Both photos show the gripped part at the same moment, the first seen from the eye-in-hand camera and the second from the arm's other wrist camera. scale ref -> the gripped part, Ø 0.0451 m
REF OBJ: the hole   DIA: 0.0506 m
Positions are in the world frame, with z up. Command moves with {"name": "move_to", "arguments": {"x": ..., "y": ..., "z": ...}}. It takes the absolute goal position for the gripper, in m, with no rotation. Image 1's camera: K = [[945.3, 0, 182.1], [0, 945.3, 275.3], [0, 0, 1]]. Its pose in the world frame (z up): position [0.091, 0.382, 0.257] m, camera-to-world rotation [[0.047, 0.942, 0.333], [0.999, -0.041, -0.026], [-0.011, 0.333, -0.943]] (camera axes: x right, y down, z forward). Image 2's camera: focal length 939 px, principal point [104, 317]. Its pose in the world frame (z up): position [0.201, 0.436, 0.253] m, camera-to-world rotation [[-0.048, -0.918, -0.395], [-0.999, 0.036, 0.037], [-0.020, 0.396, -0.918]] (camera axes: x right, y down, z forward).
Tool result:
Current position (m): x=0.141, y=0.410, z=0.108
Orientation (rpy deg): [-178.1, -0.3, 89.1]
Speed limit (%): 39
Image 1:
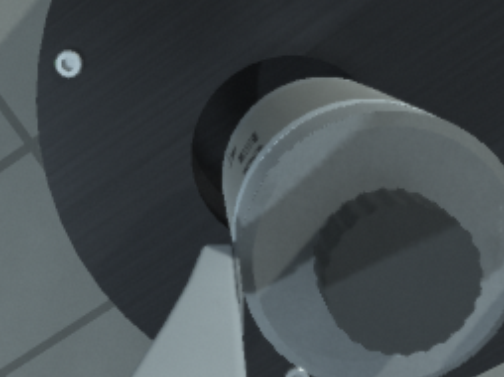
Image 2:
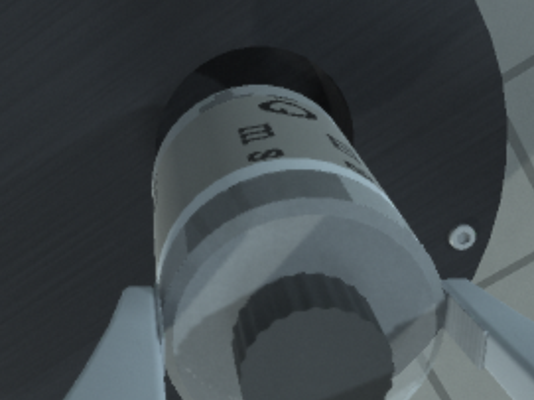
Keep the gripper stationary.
{"name": "move_to", "arguments": {"x": 0.141, "y": 0.410, "z": 0.108}}
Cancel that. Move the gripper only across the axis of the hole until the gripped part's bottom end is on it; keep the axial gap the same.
{"name": "move_to", "arguments": {"x": 0.142, "y": 0.406, "z": 0.108}}
